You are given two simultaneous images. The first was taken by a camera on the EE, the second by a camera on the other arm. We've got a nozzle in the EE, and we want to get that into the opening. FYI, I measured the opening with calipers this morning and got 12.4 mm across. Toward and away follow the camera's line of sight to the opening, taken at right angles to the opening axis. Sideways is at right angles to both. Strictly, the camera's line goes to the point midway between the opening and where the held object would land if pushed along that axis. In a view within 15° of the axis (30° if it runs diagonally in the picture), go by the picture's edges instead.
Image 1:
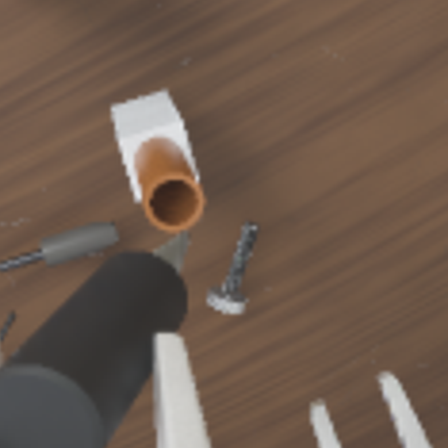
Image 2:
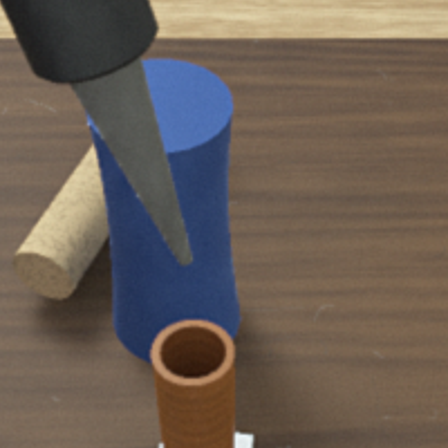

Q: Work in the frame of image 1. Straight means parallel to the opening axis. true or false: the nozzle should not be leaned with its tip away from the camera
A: true
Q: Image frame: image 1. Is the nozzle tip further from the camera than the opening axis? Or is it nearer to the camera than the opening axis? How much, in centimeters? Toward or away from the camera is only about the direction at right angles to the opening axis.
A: 0.01 cm further
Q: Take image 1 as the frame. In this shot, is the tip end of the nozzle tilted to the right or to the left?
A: It's tilted to the right.
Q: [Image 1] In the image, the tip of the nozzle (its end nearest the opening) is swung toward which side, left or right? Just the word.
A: right
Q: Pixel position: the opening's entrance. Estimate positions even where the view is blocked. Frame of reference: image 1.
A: (174, 202)
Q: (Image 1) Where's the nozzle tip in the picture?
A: (185, 236)
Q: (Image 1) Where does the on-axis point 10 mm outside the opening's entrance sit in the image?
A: (178, 214)
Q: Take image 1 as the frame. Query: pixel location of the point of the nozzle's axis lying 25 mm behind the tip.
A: (158, 272)
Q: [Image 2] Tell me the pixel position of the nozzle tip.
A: (186, 261)
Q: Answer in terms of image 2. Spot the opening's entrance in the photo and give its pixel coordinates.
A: (193, 352)
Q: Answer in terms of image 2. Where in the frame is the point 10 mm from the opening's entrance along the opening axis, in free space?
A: (190, 318)
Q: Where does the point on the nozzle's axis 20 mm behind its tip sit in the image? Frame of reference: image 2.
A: (144, 161)
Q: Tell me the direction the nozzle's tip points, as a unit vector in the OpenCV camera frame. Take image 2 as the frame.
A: [0.24, 0.72, 0.65]
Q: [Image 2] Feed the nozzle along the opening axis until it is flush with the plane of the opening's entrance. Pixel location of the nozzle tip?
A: (192, 352)
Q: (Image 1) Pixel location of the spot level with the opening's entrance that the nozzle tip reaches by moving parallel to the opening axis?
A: (173, 203)
